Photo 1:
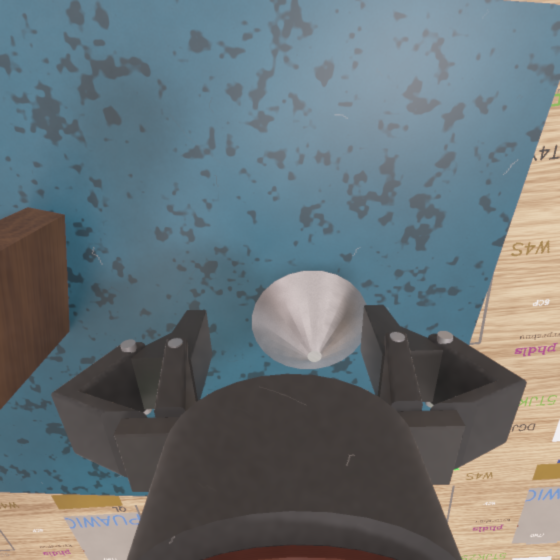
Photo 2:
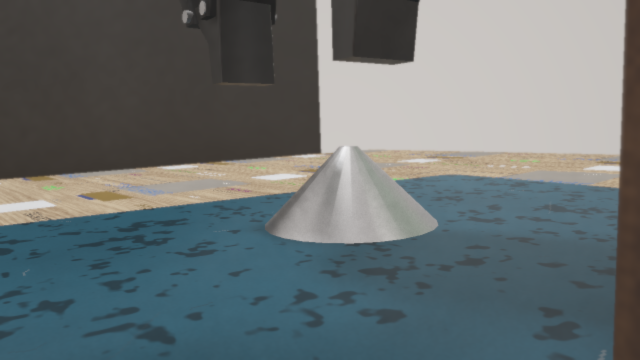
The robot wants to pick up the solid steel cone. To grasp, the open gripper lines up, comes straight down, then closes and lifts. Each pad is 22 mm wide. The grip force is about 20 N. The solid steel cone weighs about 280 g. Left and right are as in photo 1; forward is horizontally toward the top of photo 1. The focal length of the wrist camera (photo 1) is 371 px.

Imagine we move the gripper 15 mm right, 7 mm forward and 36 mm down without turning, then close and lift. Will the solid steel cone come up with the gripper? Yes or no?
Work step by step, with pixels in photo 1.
Open fingertips: [252, 277] and [379, 273]
Their height above the table: 17 mm
Way in: clear.
Between the pads: nothing. They close 12 mm to the side of it.
Answer: No

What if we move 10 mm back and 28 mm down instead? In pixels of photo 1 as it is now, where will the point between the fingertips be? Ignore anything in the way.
[284, 314]
